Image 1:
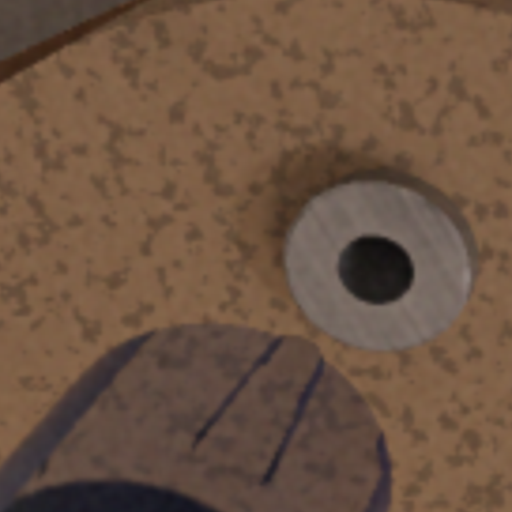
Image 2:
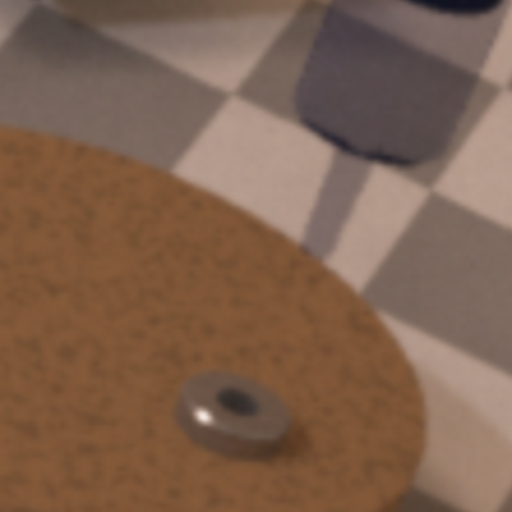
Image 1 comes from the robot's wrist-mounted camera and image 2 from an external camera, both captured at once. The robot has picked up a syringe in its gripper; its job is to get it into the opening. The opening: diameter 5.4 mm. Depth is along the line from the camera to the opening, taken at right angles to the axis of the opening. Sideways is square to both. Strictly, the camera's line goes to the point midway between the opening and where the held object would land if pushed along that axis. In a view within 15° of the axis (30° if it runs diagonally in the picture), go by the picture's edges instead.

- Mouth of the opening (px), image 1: (375, 270)
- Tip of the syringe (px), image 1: (293, 362)
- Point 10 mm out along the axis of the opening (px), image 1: (344, 313)
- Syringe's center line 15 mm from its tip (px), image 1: (238, 450)
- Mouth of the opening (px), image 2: (238, 402)
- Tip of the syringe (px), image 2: (315, 249)
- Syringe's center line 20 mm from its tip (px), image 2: (375, 109)
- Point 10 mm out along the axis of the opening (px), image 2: (267, 335)
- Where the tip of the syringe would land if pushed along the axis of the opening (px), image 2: (246, 407)
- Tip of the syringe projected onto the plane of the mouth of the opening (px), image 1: (374, 255)
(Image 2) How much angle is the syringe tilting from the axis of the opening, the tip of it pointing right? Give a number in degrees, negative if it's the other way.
1
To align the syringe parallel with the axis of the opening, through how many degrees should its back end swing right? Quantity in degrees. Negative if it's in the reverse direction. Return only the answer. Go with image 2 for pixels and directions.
1
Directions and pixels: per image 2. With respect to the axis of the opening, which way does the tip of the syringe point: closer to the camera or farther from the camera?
Farther
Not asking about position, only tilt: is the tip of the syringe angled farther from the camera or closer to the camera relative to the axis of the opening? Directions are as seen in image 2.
Farther
